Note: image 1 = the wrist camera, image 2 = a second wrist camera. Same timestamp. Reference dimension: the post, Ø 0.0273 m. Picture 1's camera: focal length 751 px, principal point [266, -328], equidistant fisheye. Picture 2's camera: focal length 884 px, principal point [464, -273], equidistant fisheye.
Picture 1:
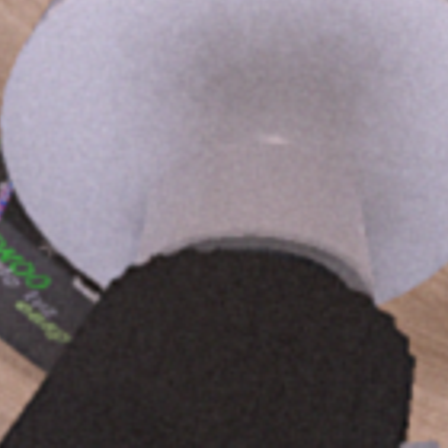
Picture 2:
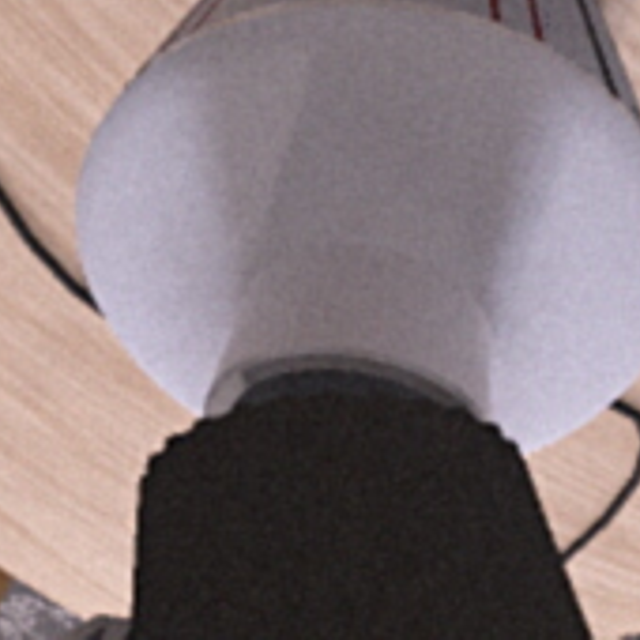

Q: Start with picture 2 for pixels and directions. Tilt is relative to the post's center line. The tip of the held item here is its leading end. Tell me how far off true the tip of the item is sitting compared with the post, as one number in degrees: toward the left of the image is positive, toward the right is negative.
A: 12.7°
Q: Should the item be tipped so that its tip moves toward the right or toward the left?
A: Its tip should move toward the right.
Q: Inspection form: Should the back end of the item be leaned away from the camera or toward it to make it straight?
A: The back end should be leaned 2.5° toward the camera.
